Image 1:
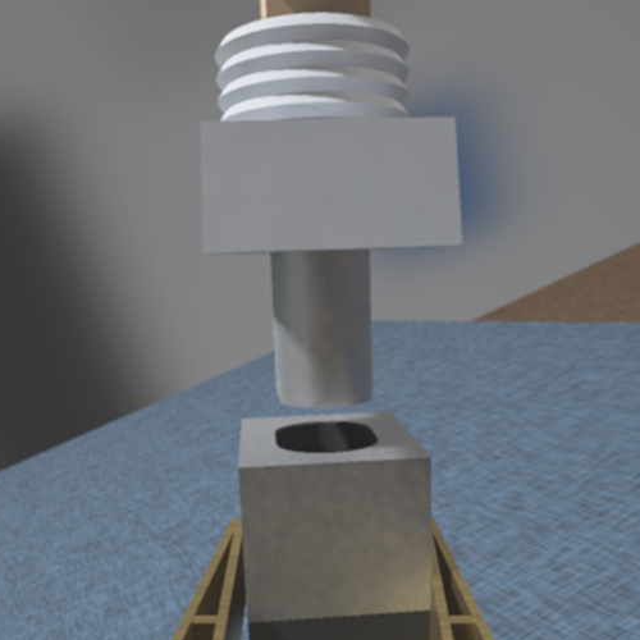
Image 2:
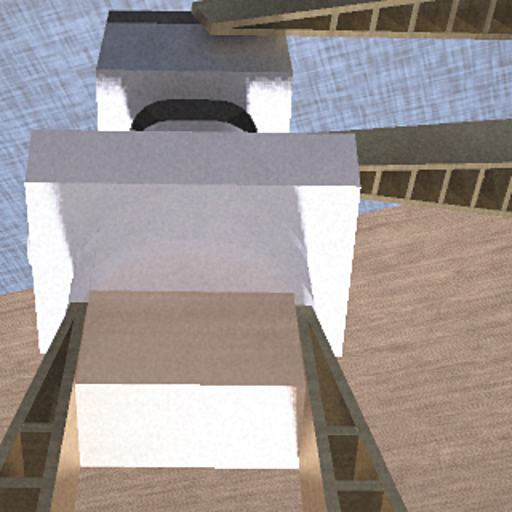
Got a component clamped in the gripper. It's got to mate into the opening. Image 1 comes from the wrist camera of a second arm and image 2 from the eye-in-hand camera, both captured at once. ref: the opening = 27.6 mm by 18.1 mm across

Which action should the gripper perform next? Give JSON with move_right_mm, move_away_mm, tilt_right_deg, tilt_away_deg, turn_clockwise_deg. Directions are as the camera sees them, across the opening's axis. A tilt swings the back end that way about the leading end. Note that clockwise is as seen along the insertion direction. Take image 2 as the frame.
{"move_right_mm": 0.0, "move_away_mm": 0.0, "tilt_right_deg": 0, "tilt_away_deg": 0, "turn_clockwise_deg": 0}
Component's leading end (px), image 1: (323, 395)
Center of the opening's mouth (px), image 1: (325, 435)
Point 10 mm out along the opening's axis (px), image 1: (323, 383)
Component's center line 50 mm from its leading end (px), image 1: (313, 110)
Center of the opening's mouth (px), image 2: (193, 139)
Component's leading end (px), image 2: (193, 155)
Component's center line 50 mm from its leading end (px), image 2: (191, 294)
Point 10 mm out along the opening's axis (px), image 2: (193, 160)
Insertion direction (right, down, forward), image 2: [-0.01, -0.53, 0.85]
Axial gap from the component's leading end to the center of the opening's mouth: 8 mm
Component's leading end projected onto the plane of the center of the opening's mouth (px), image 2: (193, 139)
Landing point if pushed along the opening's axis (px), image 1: (325, 435)
